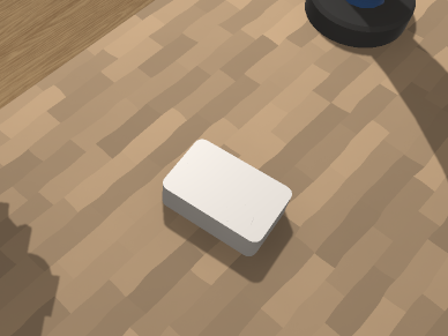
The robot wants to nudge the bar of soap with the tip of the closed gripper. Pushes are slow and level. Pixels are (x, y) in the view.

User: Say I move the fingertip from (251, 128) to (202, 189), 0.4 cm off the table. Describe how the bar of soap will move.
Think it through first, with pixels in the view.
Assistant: In the view, it goes mostly down.
The center of mass is at (225, 196). Projected to the push's height, it's at (223, 201).
The push's line passes left of the center of mass.
Pushing down, left of the center of mass, turns it counterclockwise.
Answer: It slides, and turns counterclockwise by about 30° (seen from above).
